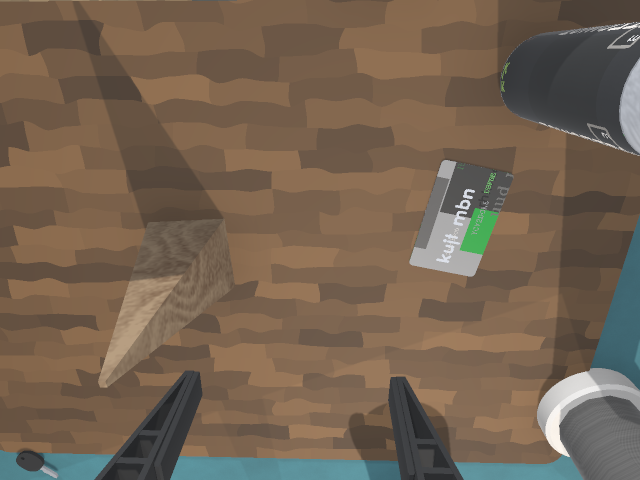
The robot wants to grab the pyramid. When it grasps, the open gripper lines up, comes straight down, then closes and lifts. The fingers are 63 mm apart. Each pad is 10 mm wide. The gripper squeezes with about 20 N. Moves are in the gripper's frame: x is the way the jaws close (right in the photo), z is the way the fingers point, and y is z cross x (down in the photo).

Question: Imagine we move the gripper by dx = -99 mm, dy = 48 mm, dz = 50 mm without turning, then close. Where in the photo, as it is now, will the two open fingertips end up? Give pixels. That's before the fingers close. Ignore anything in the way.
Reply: (40, 381) and (167, 385)

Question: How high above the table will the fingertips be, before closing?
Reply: 141 mm

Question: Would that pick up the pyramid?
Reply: Yes.

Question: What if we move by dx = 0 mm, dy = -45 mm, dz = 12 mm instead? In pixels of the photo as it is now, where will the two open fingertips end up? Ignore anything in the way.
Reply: (197, 248) and (395, 252)

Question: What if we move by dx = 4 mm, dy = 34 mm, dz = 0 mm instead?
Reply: (221, 454) and (392, 460)

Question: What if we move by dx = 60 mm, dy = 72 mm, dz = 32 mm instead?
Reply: (362, 457) and (496, 461)

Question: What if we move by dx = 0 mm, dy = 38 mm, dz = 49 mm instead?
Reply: (238, 371) and (370, 375)

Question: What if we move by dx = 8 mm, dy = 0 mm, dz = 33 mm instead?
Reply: (244, 325) and (399, 329)

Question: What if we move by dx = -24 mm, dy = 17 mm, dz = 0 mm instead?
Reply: (139, 418) and (317, 424)

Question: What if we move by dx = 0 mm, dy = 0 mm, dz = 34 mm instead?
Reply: (224, 323) and (377, 327)
